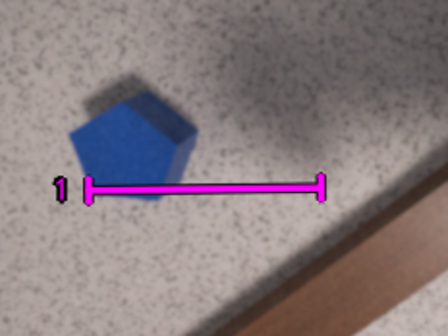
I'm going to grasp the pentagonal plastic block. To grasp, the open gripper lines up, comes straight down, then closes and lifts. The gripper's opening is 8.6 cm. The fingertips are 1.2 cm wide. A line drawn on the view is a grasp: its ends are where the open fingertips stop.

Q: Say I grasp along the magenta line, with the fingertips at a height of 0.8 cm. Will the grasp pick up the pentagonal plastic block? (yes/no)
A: no
